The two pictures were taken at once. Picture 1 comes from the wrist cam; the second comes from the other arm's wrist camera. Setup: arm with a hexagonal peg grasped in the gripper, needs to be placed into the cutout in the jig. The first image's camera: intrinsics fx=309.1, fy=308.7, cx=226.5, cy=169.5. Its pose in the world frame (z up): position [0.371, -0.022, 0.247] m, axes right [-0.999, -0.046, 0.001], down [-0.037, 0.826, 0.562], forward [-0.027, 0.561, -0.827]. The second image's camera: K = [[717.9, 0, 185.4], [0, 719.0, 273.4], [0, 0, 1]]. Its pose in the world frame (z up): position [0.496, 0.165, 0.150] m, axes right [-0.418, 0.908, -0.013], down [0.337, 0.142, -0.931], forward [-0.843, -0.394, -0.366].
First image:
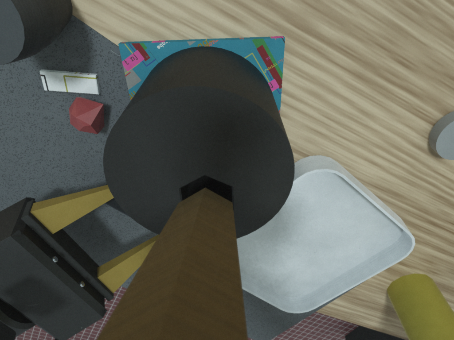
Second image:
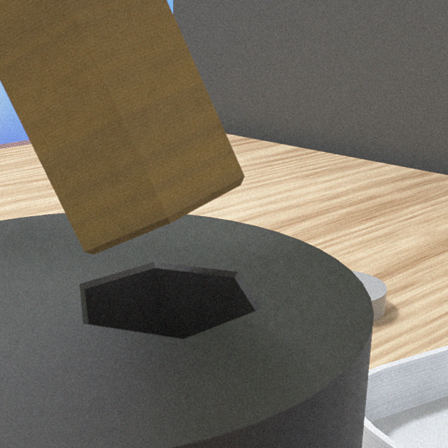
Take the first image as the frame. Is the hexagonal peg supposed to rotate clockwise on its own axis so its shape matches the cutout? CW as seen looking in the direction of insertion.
no
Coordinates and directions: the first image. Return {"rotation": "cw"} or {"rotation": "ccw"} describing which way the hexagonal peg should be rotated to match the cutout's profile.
{"rotation": "ccw"}
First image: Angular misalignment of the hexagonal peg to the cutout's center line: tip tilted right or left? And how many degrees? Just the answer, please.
right, 2 degrees
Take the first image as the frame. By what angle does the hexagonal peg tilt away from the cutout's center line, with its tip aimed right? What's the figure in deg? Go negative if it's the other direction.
2
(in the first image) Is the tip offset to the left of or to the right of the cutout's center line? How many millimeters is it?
0 mm
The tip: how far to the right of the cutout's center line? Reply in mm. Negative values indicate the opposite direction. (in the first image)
0
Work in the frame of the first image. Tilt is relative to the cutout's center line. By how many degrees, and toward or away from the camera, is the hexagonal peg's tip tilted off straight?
26 degrees, away from the camera.
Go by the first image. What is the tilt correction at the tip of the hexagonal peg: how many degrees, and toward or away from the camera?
26° toward the camera
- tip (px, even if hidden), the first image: [205, 217]
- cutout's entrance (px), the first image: [207, 199]
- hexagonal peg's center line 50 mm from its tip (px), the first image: [199, 250]
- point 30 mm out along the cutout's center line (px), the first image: [204, 234]
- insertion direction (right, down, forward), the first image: [0.00, -0.56, 0.83]
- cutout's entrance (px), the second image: [166, 295]
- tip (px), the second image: [164, 217]
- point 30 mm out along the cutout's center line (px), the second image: [163, 146]
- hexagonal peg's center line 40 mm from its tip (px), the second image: [72, 19]
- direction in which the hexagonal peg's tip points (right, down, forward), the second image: [0.42, 0.89, 0.16]
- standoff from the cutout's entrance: 16 mm
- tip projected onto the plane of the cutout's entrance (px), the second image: [166, 295]
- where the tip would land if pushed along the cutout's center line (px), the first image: [207, 199]
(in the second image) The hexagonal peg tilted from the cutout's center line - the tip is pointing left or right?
right
